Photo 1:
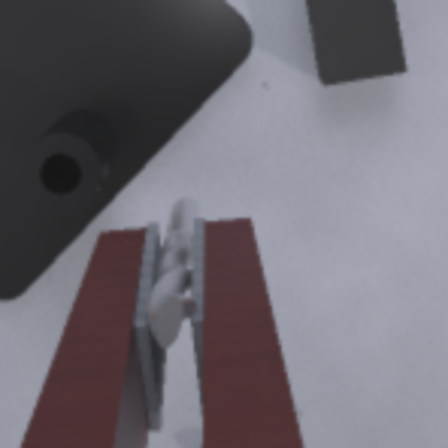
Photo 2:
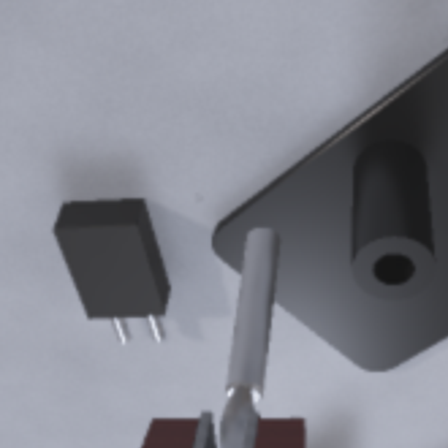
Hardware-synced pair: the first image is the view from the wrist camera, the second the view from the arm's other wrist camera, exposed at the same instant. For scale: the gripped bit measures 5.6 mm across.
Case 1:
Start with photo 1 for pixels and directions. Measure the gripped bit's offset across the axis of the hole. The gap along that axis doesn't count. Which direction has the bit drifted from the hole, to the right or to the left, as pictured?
It has drifted to the right.
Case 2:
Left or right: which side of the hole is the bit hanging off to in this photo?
right
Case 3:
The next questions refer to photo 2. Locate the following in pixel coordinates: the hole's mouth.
[393, 269]
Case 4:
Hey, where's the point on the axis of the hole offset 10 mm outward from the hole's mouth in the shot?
[395, 309]
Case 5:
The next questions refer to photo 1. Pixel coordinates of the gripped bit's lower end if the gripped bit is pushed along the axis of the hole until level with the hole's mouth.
[186, 211]
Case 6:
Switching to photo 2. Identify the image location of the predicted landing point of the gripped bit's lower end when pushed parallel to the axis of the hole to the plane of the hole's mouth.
[264, 230]
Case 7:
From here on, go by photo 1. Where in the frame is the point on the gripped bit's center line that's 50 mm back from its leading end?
[177, 276]
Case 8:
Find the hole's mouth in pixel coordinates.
[60, 174]
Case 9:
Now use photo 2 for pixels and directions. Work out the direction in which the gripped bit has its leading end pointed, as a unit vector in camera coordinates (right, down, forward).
[0.02, -0.79, 0.62]
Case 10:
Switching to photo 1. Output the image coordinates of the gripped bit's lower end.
[186, 213]
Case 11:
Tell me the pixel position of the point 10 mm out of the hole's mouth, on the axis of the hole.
[50, 186]
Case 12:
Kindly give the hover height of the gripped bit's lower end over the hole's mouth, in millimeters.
1.8 mm
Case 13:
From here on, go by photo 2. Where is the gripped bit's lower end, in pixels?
[264, 237]
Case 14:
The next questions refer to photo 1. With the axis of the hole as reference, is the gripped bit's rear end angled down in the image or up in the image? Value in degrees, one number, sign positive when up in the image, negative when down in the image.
5
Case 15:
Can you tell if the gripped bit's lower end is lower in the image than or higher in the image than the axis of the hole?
lower
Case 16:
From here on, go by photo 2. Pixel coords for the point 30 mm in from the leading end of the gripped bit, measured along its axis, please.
[245, 382]
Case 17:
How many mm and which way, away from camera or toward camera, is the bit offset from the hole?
7.6 mm toward the camera.
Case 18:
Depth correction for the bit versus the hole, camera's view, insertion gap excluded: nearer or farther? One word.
farther
